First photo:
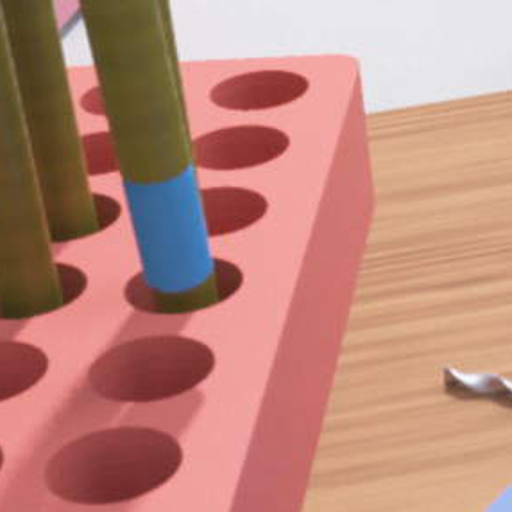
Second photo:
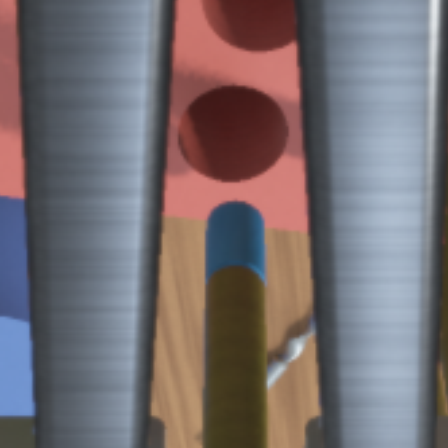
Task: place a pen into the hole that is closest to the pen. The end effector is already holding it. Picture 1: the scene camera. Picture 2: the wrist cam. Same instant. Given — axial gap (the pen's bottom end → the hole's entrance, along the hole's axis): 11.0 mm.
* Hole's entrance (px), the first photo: [151, 368]
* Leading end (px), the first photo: [180, 278]
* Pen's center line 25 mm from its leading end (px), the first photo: [134, 74]
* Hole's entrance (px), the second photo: [232, 135]
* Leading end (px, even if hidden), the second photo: [235, 221]
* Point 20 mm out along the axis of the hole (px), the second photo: [240, 234]
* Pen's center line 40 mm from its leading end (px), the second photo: [235, 434]
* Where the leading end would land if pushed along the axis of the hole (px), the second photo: [231, 167]
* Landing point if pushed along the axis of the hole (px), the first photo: [195, 363]
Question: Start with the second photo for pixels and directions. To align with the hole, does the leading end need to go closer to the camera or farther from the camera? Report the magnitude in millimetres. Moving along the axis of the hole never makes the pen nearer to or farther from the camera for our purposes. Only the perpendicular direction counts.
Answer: Closer, 5.0 mm
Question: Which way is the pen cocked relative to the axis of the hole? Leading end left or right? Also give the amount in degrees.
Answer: Right, 3 degrees
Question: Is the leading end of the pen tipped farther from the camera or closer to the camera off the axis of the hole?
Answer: Farther
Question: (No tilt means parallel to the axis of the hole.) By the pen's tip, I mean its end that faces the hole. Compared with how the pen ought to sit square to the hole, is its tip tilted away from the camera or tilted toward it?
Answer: Away from the camera
